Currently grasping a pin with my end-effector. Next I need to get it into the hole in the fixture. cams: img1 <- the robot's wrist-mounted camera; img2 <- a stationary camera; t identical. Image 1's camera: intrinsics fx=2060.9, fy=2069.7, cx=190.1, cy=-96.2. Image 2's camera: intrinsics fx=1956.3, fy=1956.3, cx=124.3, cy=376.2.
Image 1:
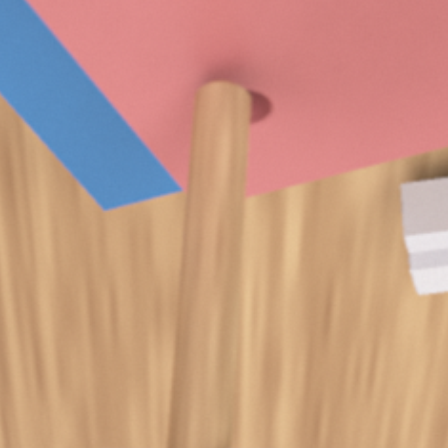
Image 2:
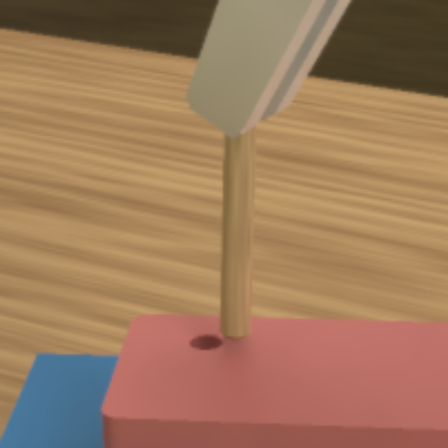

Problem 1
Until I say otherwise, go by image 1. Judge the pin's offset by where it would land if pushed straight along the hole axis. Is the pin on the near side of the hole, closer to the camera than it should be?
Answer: Yes
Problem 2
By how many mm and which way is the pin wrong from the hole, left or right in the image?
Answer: 1.4 mm left
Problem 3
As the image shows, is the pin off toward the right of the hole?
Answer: No
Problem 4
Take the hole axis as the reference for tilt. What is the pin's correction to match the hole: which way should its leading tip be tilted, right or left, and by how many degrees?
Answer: Left, 4 degrees
